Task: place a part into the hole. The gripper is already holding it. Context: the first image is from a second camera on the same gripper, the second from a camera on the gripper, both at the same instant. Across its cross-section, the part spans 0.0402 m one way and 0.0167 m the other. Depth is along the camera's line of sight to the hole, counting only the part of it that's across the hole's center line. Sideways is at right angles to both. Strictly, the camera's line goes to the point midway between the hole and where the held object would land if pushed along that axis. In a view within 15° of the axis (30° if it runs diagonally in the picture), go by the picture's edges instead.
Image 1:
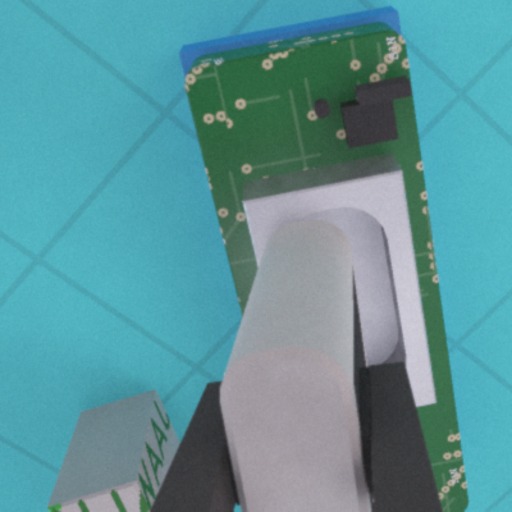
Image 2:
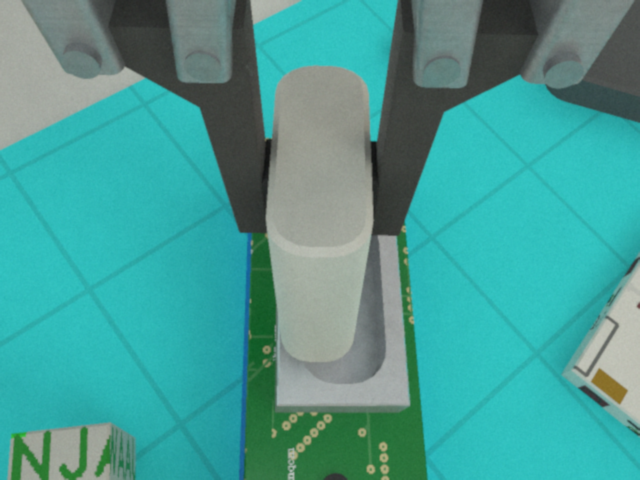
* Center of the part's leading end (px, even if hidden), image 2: [318, 282]
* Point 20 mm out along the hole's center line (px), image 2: [354, 260]
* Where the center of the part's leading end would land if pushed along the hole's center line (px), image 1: [316, 309]
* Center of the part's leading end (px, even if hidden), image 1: [317, 315]
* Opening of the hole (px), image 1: [346, 309]
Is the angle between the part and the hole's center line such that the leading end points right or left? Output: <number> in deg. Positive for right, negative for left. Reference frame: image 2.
8
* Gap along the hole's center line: 2.4 mm
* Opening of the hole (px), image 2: [340, 291]
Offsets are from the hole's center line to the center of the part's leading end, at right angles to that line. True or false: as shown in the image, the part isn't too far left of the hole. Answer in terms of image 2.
False
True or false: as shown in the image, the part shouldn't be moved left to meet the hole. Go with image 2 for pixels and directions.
True
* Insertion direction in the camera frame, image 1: [-0.09, -0.33, 0.94]
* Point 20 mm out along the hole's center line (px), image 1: [359, 369]
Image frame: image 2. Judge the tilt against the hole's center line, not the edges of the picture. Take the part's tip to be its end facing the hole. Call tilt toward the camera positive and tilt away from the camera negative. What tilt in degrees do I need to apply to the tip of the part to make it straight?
-4°
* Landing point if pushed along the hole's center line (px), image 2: [317, 285]
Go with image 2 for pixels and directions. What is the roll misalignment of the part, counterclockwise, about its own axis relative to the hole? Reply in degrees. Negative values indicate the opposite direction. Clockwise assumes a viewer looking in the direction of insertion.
-2
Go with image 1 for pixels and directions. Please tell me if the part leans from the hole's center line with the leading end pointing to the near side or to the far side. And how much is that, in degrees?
Far side, 6°
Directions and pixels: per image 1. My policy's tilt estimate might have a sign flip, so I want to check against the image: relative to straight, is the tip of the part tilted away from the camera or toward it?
The tip is tilted away from the camera.
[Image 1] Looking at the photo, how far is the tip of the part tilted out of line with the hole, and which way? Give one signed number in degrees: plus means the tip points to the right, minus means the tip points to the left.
6°
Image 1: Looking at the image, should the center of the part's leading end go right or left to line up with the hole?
Right
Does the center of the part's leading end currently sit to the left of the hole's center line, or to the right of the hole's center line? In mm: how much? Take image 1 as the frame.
Left, 5.7 mm
